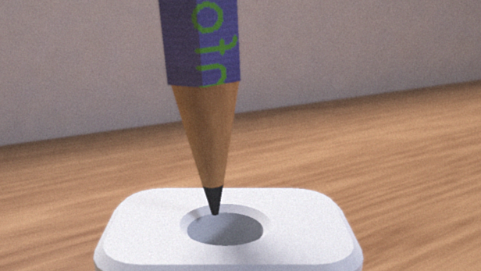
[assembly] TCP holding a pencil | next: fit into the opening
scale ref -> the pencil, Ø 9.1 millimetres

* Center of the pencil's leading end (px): (215, 213)
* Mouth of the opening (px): (225, 222)
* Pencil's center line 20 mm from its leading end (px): (202, 49)
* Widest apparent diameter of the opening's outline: 77 px
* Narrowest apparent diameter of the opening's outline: 35 px
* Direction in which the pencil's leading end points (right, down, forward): [0.06, 0.90, 0.44]
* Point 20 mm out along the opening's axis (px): (224, 52)
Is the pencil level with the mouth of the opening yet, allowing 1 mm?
Yes
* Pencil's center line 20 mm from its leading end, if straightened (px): (213, 48)
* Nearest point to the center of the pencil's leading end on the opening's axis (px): (225, 221)
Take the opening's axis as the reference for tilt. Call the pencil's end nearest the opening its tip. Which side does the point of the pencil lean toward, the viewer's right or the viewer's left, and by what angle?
The viewer's right, 3°
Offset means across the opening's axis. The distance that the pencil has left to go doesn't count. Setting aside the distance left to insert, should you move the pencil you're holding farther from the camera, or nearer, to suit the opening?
Nearer
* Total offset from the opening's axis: 2.5 mm
